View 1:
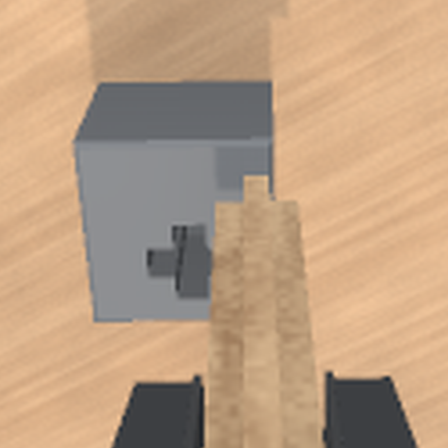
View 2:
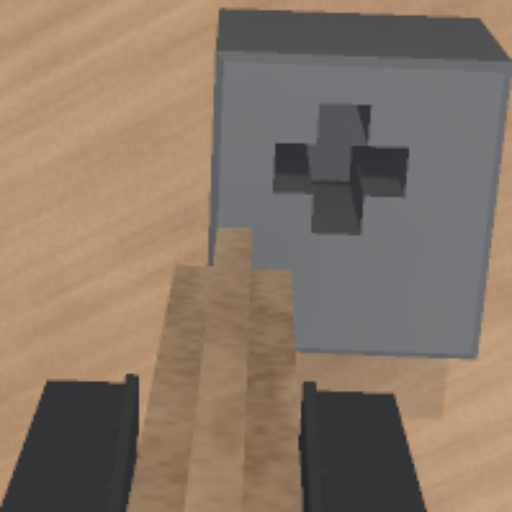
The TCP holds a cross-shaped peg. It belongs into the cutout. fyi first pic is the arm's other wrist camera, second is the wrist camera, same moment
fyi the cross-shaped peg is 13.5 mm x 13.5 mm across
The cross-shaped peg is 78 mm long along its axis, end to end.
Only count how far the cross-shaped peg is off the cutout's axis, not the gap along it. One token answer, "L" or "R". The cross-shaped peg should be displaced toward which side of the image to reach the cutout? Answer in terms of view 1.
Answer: L

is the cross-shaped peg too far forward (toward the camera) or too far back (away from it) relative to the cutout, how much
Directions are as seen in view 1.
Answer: too far forward, 13.8 mm

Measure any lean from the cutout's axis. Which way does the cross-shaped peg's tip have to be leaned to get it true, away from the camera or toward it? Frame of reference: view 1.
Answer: Away

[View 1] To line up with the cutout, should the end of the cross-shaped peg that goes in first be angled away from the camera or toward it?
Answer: away
